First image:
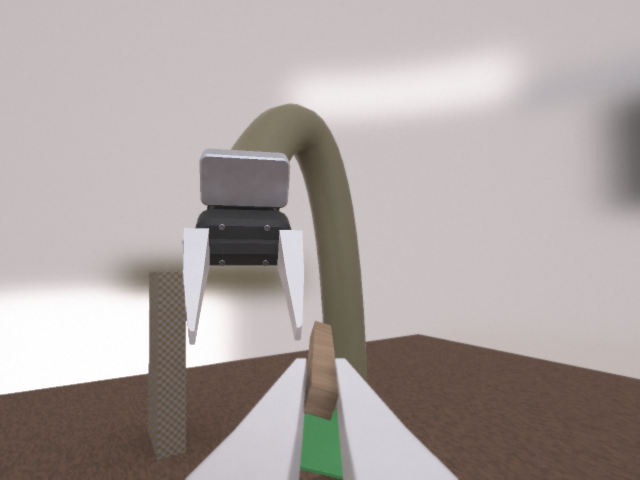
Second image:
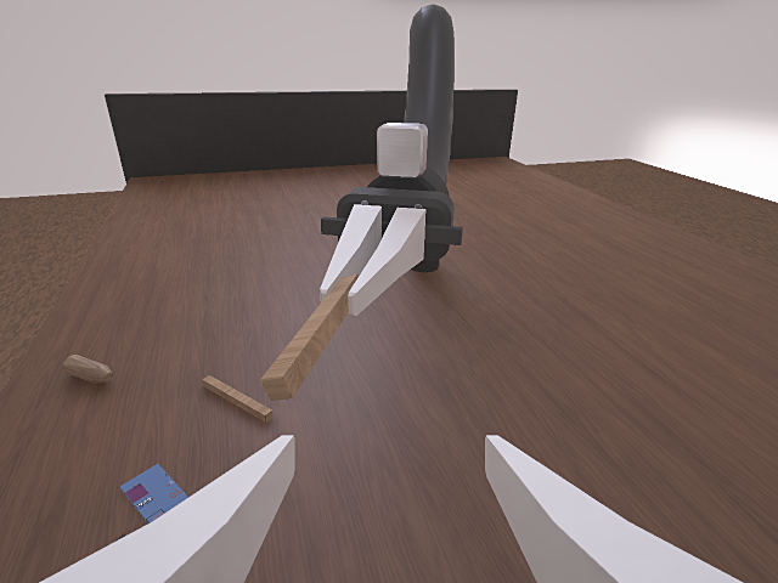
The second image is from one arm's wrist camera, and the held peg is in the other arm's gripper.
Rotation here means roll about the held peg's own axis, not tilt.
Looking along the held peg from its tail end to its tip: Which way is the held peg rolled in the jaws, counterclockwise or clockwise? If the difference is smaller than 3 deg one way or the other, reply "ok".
Clockwise
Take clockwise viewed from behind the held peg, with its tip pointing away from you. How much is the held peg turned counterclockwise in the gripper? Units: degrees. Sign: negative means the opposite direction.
-18
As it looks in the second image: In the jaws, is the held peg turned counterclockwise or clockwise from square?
Counterclockwise
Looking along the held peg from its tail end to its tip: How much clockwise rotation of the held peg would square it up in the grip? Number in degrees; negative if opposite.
-18
